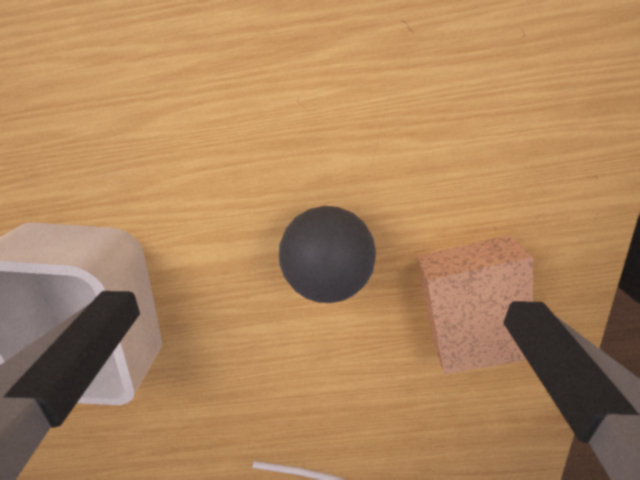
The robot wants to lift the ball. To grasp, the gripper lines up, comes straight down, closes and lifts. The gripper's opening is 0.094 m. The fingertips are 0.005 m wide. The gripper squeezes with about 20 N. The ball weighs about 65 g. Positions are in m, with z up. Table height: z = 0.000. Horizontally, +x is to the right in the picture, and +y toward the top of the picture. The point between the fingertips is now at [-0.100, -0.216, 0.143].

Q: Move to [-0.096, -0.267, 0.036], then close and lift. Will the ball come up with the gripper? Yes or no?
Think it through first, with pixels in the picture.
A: Open fingertips: [251, 257] and [409, 261]
Their height above the table: 0.036 m
Way in: clear.
The fingers overlap it by 0.023 m from their tips.
Width at the pads: 0.056 m
Once gripped, the pads press on it about 10° from head-on.
Weight: about 65 g
Center of mass: [327, 254], 0.001 m horizontally from the middle of where it's gripped
The pads can hold that.
Answer: Yes

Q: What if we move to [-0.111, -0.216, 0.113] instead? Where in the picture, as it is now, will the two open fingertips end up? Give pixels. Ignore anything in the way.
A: [146, 245] and [429, 252]

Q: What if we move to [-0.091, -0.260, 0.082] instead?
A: [240, 295] and [440, 301]
